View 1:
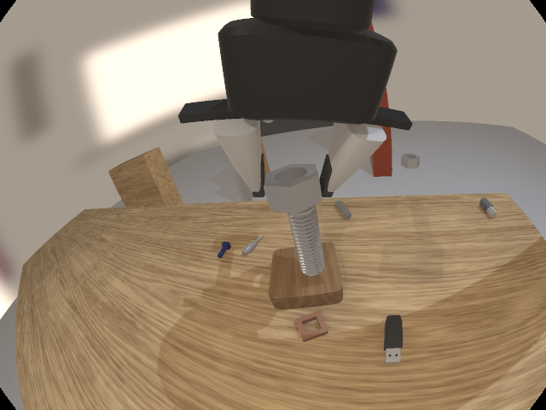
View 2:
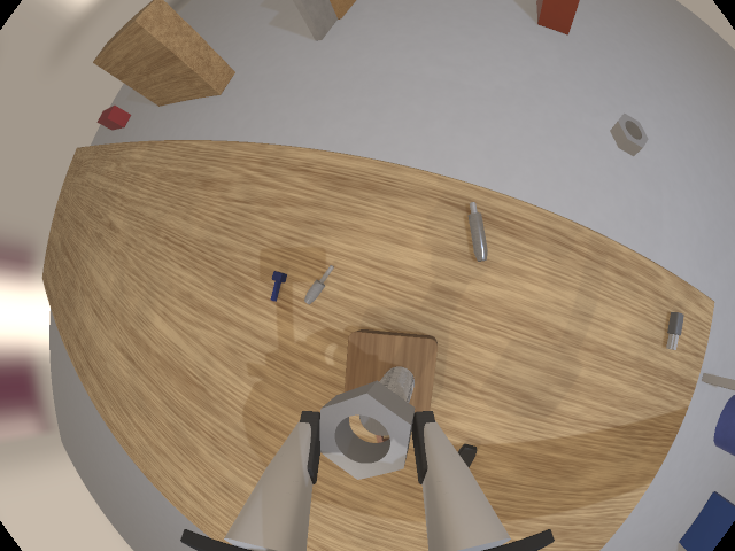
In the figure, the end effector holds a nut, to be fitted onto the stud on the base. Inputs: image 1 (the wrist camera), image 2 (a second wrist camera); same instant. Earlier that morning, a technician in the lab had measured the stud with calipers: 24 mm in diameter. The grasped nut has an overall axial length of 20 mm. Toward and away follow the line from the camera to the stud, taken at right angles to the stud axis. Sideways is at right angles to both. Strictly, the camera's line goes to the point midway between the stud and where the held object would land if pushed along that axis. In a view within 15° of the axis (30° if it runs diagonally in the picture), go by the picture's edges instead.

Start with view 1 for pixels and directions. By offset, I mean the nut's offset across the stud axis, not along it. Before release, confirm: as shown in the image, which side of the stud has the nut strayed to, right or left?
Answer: Left

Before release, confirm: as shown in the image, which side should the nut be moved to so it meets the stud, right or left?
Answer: Right
